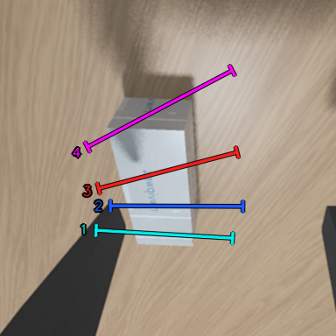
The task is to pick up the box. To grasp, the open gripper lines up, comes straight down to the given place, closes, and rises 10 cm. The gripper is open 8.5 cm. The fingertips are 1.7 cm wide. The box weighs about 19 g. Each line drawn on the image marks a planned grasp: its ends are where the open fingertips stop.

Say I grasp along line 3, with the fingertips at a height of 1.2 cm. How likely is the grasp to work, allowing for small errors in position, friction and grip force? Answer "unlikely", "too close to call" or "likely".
likely
